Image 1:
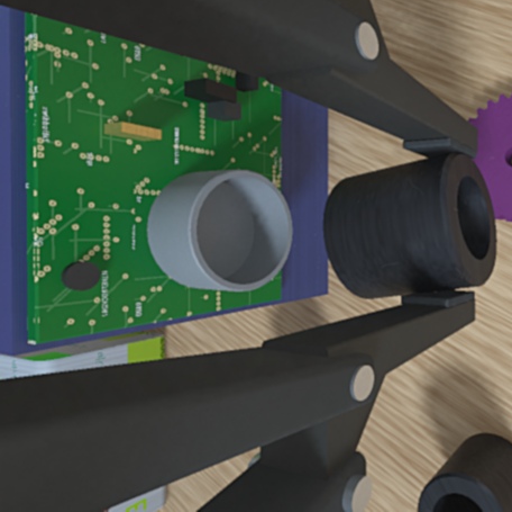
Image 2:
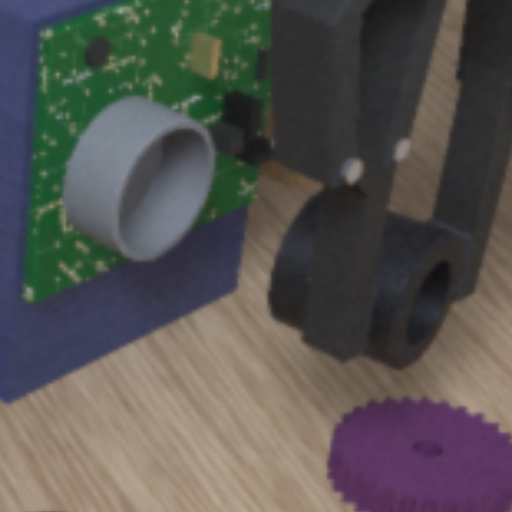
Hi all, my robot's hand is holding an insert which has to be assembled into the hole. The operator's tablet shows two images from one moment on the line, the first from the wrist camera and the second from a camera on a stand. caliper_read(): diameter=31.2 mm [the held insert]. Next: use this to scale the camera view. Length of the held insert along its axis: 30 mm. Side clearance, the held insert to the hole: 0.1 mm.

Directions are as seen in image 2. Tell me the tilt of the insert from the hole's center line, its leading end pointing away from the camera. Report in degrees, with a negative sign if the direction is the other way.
-7.7
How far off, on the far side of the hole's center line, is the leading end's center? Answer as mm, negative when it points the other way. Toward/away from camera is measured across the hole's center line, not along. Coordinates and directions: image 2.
-2.4
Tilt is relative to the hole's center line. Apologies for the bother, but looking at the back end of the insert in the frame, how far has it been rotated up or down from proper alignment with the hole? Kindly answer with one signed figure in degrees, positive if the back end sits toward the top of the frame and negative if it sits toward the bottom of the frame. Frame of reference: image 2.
+4.9°
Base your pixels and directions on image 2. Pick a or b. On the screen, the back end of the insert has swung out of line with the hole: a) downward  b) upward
b
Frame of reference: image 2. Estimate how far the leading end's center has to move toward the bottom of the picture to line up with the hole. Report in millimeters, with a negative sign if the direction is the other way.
0.9
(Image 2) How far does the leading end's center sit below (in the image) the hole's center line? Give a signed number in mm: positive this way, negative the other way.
-0.9
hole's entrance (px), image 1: x=247, y=230
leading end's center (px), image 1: x=365, y=237
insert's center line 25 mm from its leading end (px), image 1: x=455, y=221
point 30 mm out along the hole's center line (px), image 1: x=331, y=231
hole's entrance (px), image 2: x=165, y=191
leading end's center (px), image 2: x=305, y=256
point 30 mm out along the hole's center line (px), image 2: x=264, y=240
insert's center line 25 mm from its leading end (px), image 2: x=407, y=295
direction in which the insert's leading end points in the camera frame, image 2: [-0.78, -0.39, 0.50]
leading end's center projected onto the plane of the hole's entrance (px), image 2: x=161, y=185
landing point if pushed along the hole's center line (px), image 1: x=241, y=235
